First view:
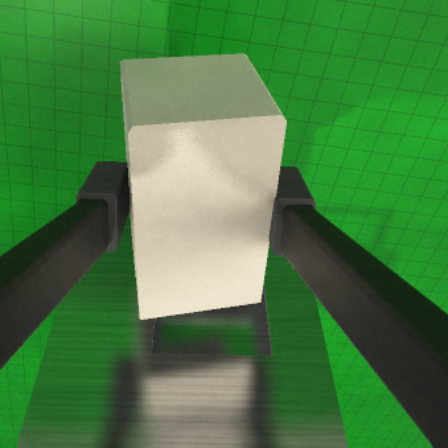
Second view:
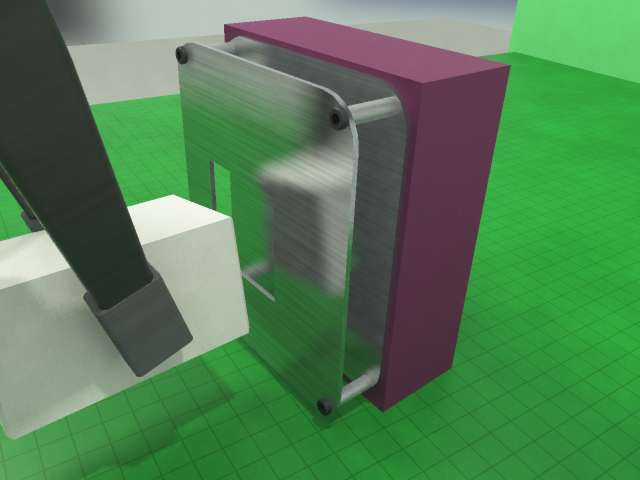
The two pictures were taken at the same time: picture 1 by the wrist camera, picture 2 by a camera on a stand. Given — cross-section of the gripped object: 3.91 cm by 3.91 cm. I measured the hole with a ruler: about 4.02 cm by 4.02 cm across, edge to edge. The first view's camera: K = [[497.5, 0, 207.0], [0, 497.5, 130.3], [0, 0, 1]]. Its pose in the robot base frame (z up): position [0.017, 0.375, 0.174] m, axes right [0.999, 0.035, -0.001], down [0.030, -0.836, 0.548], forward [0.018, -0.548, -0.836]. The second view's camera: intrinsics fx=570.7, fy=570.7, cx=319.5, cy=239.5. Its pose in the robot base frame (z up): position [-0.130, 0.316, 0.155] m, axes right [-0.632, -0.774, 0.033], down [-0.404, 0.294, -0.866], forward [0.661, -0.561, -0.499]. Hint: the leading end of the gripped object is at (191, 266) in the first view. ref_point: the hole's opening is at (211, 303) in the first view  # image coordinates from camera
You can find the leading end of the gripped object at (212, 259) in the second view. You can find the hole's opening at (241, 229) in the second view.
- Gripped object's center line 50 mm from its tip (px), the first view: (194, 150)
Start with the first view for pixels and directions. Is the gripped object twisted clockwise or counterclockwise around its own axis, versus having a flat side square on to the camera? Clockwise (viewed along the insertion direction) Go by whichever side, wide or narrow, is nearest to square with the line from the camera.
Counterclockwise
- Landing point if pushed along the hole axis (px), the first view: (190, 296)
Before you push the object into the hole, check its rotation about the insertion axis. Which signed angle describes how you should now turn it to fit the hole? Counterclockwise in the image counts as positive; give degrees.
-11.2°
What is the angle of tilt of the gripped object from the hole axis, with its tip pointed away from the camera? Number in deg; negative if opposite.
0.0
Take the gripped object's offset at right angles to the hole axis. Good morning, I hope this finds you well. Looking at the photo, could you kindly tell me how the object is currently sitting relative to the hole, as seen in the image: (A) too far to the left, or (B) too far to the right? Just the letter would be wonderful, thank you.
A
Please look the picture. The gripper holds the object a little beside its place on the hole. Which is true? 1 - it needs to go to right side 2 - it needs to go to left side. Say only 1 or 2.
1
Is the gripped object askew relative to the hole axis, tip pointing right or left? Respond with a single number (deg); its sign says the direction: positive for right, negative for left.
0.0
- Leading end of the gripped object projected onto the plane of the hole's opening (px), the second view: (253, 245)
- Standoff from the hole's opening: 16.3 mm
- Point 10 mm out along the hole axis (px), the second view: (216, 237)
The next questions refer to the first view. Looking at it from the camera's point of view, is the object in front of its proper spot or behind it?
behind
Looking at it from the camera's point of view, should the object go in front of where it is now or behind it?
front
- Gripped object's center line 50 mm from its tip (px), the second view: (57, 314)
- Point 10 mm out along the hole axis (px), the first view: (212, 285)
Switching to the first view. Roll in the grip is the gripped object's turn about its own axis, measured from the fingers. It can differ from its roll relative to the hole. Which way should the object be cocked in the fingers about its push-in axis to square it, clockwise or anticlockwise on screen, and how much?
clockwise, 11.2°
